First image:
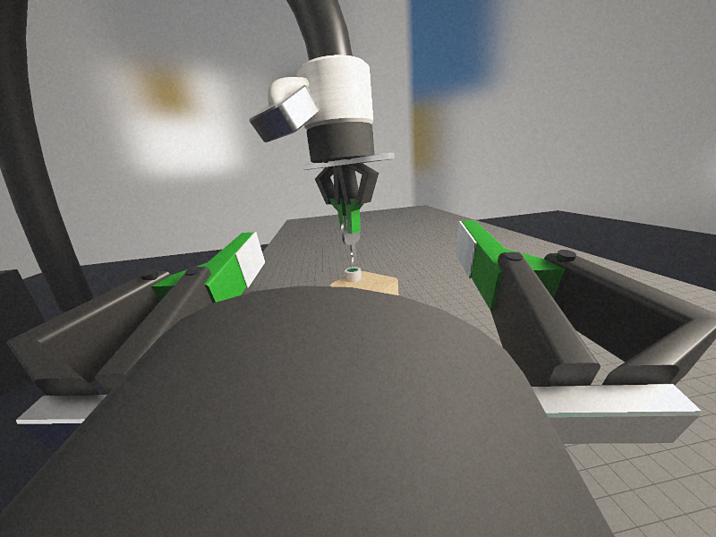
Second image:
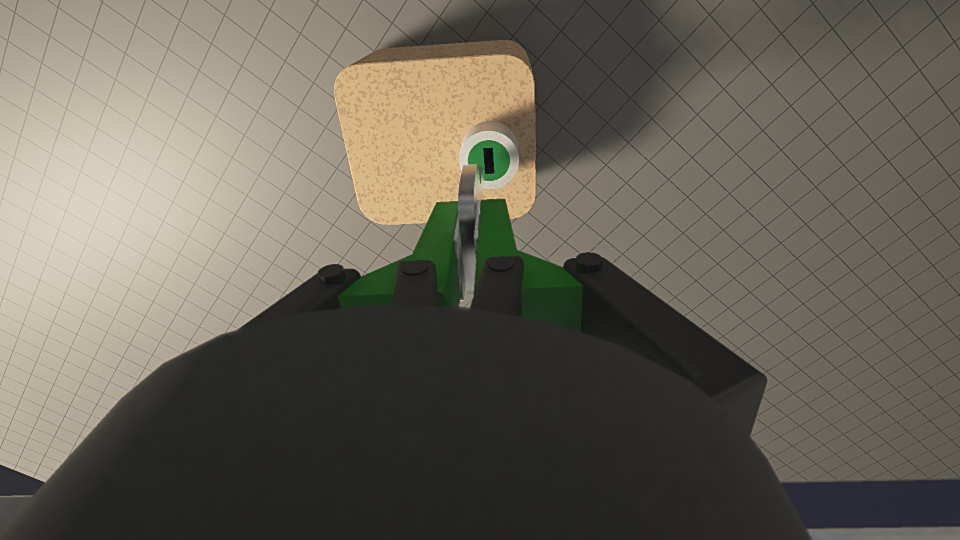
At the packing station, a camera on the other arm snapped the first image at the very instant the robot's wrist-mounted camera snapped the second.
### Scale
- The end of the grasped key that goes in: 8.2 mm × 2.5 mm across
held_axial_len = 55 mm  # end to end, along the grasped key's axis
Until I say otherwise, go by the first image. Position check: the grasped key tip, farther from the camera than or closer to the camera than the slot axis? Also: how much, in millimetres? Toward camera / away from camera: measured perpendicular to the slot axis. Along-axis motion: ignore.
Closer, 1.2 mm

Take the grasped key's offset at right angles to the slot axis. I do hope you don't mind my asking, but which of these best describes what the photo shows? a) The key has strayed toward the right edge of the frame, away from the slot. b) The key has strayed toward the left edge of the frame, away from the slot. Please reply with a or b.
a

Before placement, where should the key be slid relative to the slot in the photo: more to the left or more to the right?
It should be slid more to the left.

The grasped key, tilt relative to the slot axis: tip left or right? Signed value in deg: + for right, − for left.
0

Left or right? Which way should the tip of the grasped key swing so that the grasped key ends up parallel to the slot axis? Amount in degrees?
0°
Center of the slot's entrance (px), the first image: (352, 270)
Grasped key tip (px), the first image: (354, 265)
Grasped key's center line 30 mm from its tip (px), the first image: (351, 241)
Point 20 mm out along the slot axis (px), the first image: (351, 254)
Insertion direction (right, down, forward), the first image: [0.08, 0.94, 0.32]
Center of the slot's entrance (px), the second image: (488, 161)
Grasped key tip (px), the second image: (479, 171)
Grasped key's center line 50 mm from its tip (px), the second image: (471, 245)
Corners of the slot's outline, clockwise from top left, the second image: (483, 148), (492, 147), (494, 173), (484, 174)
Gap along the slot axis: 6.5 mm
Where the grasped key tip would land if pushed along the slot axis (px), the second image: (480, 164)
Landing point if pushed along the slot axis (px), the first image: (355, 270)
